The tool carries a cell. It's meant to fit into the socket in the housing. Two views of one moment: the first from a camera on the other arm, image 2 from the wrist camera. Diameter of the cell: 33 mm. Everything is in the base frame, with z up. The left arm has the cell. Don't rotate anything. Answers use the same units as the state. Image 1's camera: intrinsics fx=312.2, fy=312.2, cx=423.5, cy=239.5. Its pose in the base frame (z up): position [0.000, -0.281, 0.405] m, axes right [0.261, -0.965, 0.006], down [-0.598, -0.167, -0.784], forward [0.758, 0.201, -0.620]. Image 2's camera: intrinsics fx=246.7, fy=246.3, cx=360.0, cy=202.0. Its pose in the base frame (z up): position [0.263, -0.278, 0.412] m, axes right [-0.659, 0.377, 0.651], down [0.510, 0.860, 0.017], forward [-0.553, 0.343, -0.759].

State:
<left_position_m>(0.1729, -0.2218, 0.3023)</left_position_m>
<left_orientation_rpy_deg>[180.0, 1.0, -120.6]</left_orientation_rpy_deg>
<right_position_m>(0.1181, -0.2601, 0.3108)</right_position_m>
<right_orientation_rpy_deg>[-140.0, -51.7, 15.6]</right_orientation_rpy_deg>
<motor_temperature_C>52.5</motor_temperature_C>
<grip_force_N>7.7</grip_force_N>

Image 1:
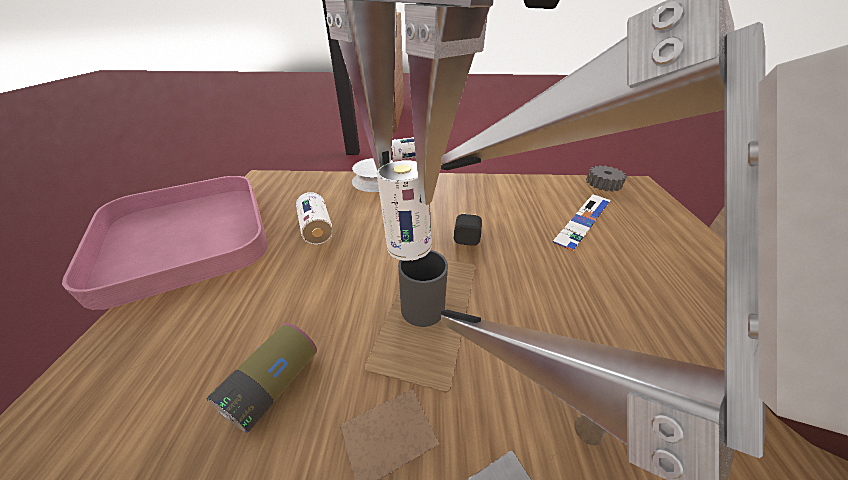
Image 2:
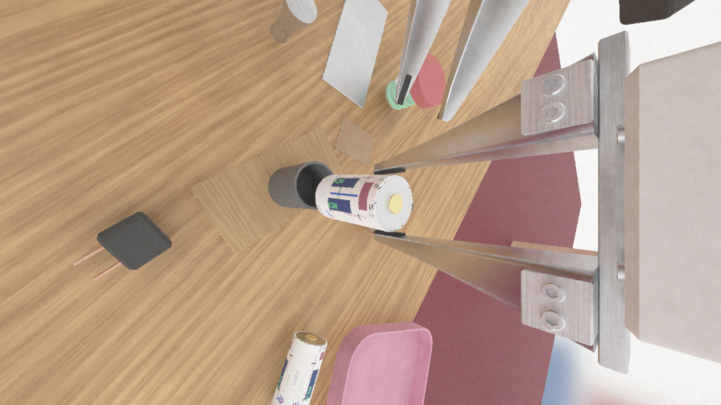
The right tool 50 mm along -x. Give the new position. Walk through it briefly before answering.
Now at (0.1181, -0.2601, 0.3108)
Move by (-0.0500, 0.0000, 0.0000)
x: 0.1181 - 0.0500 = 0.0681
y: -0.2601 + 0.0000 = -0.2601
z: 0.3108 + 0.0000 = 0.3108
=> (0.0681, -0.2601, 0.3108)
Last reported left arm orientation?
[180.0, 1.0, -120.6]
